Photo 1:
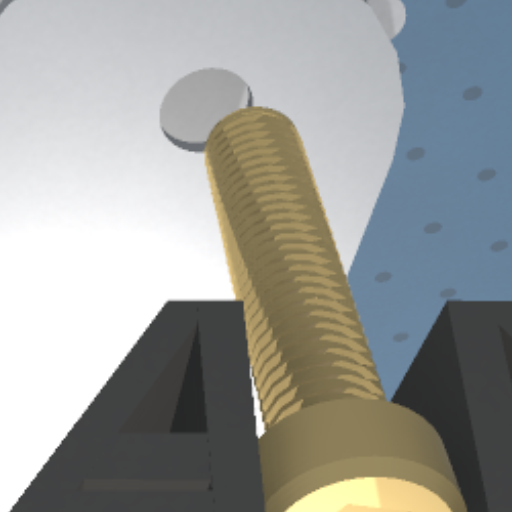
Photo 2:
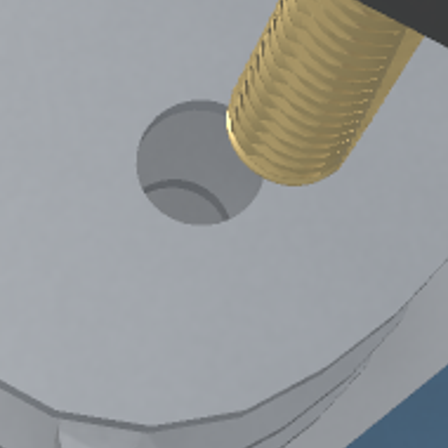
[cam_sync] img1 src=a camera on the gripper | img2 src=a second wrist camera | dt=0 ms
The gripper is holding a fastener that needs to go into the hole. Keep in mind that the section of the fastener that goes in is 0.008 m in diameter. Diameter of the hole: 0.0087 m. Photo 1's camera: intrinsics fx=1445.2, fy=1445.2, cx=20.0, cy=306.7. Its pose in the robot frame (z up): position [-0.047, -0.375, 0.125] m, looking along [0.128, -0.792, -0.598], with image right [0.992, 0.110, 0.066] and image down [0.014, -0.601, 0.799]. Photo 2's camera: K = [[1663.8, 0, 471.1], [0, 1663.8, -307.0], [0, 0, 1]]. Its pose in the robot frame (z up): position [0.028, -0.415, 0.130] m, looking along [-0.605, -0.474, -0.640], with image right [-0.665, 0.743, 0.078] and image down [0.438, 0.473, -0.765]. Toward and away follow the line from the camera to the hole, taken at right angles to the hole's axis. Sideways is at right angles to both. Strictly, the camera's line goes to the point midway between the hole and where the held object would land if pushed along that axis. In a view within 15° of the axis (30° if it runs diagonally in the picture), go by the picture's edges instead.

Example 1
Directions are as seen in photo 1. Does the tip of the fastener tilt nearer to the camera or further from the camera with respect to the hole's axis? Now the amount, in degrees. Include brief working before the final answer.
Tip at (251, 147)
30 mm back along its center line: (316, 383)
If it were straight, that would be at (367, 383)
The difference has a component of 19.4 px nearer to the camera
At about 11.14 px/mm, that's 19.4 / 11.14 = 1.7 mm
Its back end leans asin(1.7 / 30) = 3° that way, so its tip points further from the camera
=> Further, 3°

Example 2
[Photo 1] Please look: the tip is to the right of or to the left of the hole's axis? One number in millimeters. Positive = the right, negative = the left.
2.2

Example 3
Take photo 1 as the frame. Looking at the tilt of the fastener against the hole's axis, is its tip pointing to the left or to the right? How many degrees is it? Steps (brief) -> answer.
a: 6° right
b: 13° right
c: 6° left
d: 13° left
Tip at (251, 147)
30 mm back along its center line: (316, 383)
If it were straight, that would be at (367, 383)
The difference has a component of 46.1 px to the left
At about 15.71 px/mm, that's 46.1 / 15.71 = 2.9 mm
Its back end leans asin(2.9 / 30) = 6° that way, so its tip points to the right
=> a

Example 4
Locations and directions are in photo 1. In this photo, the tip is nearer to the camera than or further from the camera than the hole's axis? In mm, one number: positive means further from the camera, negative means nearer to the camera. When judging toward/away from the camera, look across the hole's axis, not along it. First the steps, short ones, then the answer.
Photo 1: tip at (251, 147), hole at (206, 110)
Photo 2: tip at (288, 126), hole at (201, 161)
Let g be the gap along the axis, d the offset away from photo 1's camera, and s the offset to the right in photo 1
s ≈ 2.2 mm
In photo 1 it looks 4.2 mm out along the axis: 0.54 g + 0.84 d - 0.01 s = 4.2
In photo 2 it looks 4.1 mm across the axis (right is positive): -1.0 d + 0.02 s = 4.1
Solving: g = 14.1 mm, d = -4.1 mm
=> -4.1
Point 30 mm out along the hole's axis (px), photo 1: (297, 308)
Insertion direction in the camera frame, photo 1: [-0.12, -0.60, 0.79]
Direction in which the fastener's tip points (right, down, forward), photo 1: [-0.01, -0.60, 0.80]
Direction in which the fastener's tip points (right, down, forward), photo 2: [-0.34, 0.64, 0.69]
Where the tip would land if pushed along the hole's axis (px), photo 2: (250, 210)
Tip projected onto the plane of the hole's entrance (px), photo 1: (211, 65)

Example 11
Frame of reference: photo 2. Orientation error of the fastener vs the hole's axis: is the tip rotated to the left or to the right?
Left

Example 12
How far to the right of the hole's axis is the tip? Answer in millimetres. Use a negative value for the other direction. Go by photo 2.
4.2

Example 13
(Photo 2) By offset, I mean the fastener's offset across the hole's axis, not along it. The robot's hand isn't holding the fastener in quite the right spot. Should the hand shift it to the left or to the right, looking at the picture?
It should shift it to the left.
